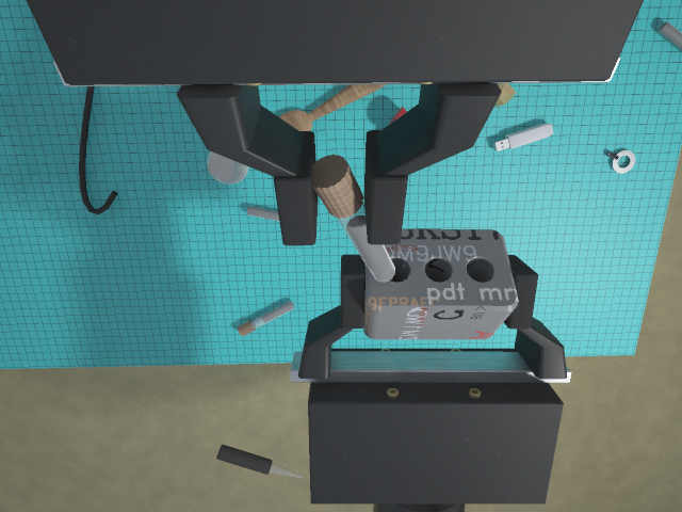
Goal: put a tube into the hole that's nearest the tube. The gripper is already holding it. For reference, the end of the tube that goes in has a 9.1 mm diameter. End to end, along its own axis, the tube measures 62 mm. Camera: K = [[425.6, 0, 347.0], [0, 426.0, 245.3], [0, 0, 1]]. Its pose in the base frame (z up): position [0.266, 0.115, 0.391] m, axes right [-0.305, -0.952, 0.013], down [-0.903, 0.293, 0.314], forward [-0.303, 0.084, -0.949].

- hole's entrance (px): [396, 269]
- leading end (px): [384, 272]
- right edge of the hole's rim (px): [410, 271]
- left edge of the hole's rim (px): [382, 266]
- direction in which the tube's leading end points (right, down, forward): [0.31, 0.49, 0.82]
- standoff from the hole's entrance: 1.4 mm
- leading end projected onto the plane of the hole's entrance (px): [384, 274]
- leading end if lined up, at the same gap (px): [396, 267]
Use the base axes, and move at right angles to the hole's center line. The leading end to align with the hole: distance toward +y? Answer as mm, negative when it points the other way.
-5.1
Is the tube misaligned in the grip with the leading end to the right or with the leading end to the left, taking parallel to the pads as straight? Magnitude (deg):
19° right
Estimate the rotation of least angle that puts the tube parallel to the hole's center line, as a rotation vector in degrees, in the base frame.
[12, -3, -14]
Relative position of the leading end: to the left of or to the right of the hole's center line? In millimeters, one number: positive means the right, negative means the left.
-4.3
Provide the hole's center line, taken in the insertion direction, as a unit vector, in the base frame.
[-0.73, 0.23, -0.64]
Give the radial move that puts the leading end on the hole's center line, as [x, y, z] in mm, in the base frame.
[-0.1, -5.1, -1.6]
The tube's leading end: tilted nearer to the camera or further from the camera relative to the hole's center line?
further
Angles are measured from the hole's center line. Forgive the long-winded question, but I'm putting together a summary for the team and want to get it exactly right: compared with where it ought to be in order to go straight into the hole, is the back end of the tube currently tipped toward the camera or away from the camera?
Toward
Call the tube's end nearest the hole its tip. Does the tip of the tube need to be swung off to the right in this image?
No.
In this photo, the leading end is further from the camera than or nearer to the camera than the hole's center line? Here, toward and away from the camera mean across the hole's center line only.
nearer
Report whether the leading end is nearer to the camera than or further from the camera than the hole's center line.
nearer
